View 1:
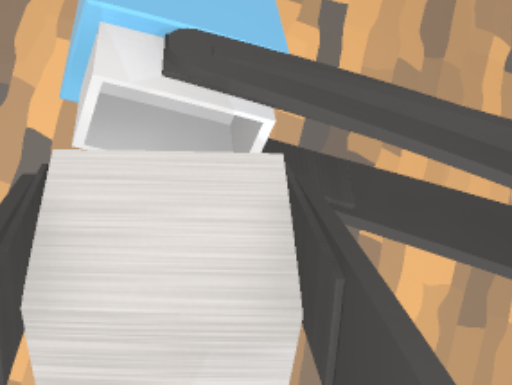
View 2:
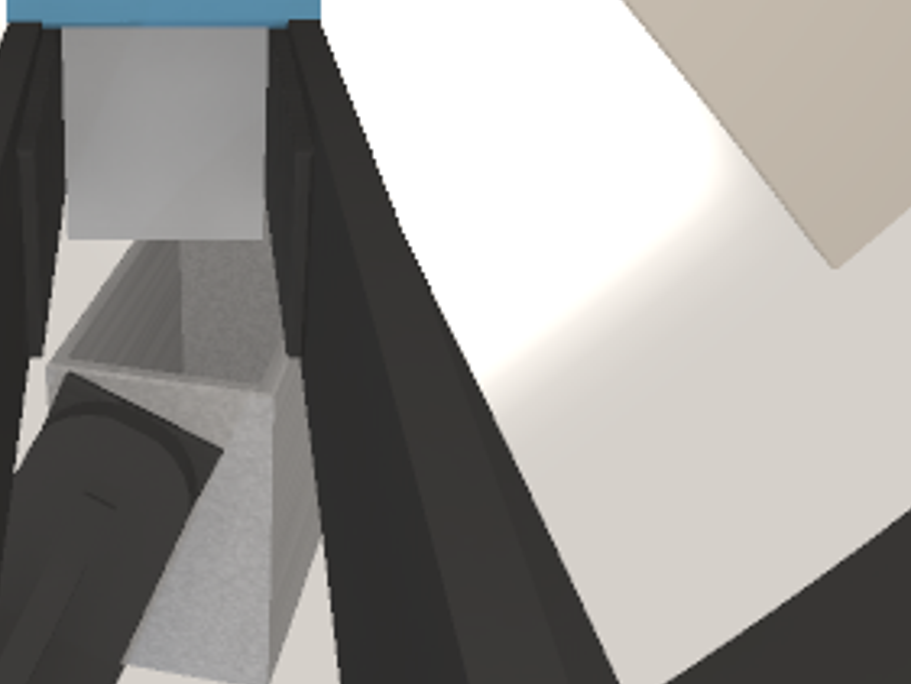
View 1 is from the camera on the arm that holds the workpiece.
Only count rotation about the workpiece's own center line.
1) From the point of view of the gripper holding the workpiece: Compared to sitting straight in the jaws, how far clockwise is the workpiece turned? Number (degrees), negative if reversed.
0
